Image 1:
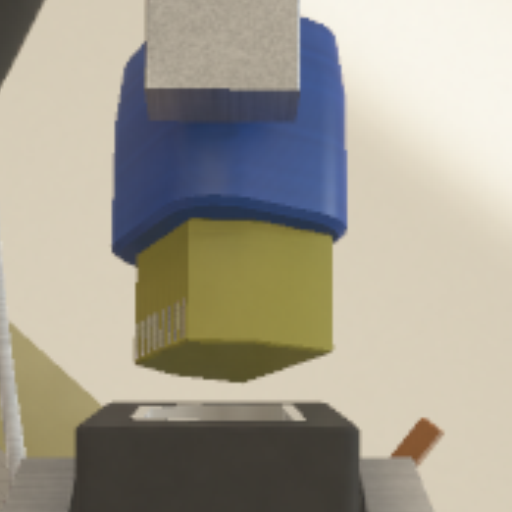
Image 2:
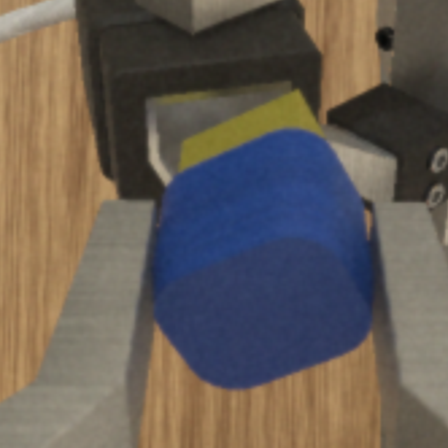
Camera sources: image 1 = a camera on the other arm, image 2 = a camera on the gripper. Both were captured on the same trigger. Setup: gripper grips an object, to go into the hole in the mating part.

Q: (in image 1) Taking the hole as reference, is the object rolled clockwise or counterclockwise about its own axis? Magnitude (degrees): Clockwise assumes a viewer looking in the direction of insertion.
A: Counterclockwise, 28 degrees
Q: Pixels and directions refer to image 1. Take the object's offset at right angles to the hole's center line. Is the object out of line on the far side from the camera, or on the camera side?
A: On the camera side, 5 mm.
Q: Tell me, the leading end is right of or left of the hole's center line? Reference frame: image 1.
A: Right
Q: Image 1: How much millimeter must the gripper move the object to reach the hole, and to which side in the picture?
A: 1 mm to the left
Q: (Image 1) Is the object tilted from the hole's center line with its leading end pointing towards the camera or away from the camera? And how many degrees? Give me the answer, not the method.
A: Towards, 15 degrees
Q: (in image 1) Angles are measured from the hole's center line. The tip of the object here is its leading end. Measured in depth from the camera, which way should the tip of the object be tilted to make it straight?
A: Away from the camera
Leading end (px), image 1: [224, 362]
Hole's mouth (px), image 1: [217, 412]
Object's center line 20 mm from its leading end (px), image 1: [226, 162]
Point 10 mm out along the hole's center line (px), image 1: [217, 311]
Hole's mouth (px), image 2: [220, 141]
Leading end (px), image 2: [264, 154]
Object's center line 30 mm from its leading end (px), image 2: [263, 312]
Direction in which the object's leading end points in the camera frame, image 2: [0.01, -0.53, 0.85]
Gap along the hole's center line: 0.005 m
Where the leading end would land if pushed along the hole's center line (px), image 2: [254, 133]
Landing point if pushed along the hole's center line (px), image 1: [224, 416]
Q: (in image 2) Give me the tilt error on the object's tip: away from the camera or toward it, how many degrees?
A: Away from the camera, 6°
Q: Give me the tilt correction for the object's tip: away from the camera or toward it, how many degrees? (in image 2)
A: Toward the camera, 6°
